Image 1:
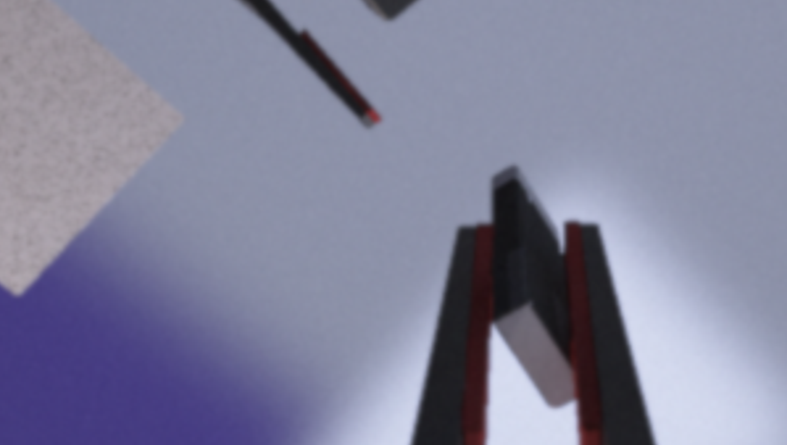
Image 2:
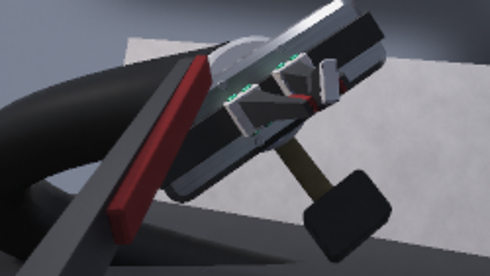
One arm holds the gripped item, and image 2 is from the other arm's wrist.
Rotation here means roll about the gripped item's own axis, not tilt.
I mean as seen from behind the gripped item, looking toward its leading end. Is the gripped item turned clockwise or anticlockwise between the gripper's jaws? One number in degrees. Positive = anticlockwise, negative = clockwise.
29
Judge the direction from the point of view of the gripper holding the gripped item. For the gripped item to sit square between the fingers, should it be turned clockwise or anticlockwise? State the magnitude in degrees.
29 degrees clockwise
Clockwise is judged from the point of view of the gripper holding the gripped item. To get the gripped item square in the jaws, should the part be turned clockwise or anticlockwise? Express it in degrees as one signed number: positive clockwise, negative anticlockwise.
29
